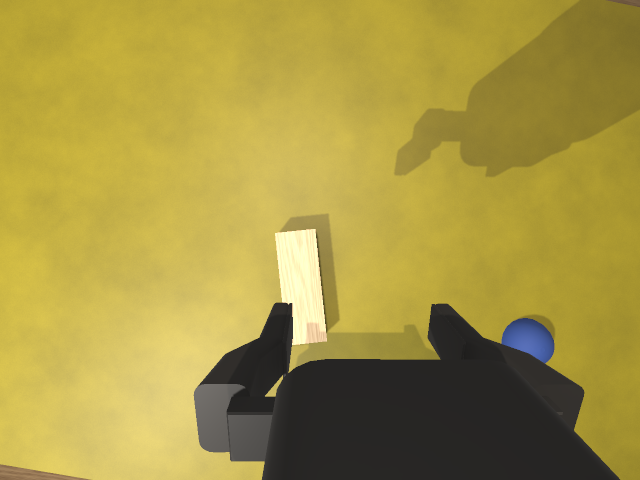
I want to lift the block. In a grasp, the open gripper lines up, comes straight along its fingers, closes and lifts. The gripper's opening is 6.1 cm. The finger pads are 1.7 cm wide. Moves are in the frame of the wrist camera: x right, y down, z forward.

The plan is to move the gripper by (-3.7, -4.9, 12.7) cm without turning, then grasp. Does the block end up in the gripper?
Yes

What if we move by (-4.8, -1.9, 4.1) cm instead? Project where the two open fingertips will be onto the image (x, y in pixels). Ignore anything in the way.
(216, 268) and (322, 269)
